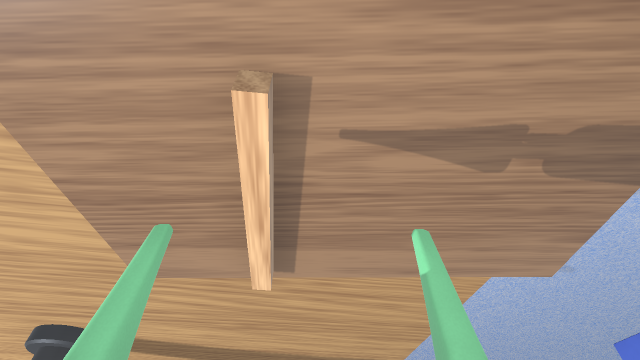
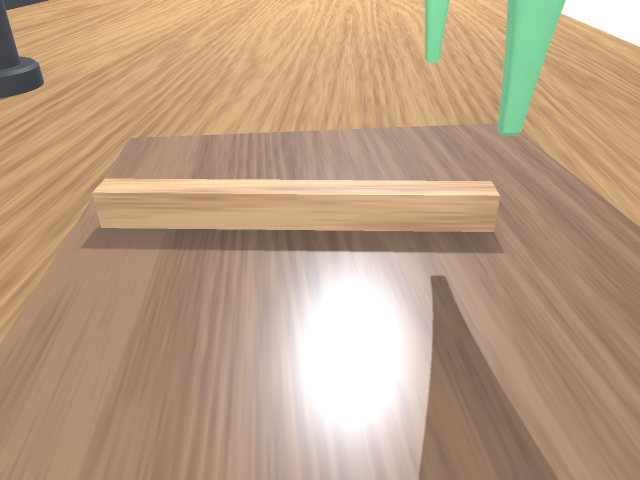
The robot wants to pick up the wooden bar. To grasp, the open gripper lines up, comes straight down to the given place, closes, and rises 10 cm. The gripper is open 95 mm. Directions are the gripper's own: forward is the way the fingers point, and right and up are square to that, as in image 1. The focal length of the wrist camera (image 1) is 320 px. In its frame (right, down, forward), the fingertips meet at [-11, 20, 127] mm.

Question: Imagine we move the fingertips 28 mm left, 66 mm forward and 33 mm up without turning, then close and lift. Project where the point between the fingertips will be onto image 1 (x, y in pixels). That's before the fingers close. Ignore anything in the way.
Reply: [239, 70]

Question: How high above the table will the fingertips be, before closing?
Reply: 7 mm

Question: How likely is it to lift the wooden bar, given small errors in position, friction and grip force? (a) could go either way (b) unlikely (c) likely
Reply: b

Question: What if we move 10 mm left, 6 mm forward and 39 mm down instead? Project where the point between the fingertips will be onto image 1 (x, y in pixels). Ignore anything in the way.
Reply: [276, 267]

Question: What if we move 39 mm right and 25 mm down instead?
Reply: [380, 264]
